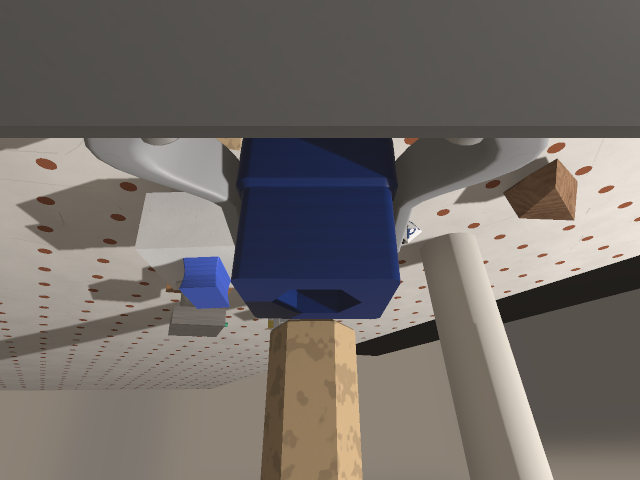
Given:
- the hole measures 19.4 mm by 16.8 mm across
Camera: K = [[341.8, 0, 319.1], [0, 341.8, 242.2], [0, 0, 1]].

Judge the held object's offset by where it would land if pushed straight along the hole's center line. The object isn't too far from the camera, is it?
Yes, it is.

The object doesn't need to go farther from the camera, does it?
No, it doesn't.

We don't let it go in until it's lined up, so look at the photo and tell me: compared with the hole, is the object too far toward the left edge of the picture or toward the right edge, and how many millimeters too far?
Toward the left edge, 0.8 mm

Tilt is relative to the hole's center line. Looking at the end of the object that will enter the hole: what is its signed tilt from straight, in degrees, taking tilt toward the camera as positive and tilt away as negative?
-2°

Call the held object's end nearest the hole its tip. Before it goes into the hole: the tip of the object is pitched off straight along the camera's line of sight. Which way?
Away from the lens
